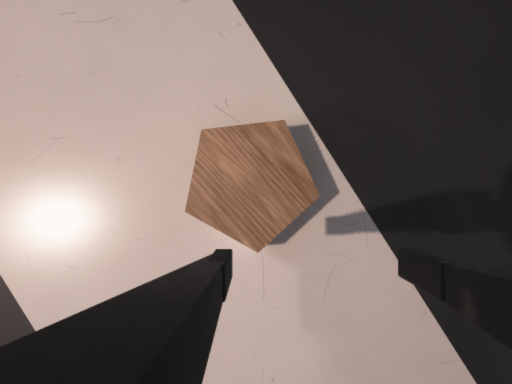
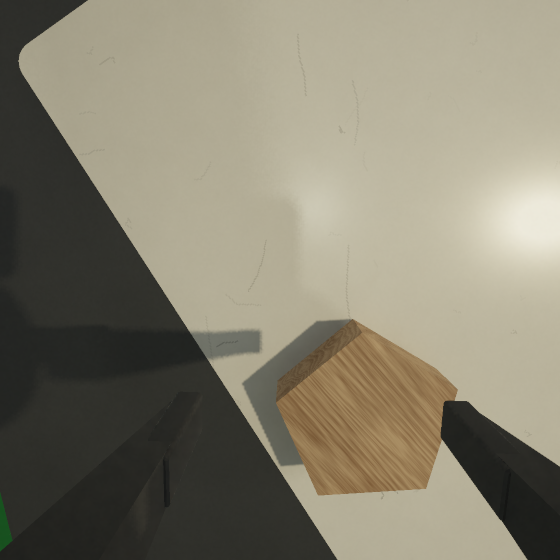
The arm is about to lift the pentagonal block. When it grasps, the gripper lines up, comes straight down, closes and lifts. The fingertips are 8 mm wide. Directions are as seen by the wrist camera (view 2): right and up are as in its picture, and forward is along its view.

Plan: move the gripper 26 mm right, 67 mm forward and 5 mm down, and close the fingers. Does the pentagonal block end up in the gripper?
No

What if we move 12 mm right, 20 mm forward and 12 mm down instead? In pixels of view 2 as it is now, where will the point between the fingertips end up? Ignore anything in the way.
(352, 428)

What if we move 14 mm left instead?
(270, 415)

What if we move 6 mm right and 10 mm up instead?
(344, 377)

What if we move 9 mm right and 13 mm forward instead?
(344, 398)

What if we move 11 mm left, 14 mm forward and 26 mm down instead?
(280, 482)

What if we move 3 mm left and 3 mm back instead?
(311, 420)

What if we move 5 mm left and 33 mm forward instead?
(297, 380)

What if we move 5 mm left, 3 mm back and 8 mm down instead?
(305, 448)
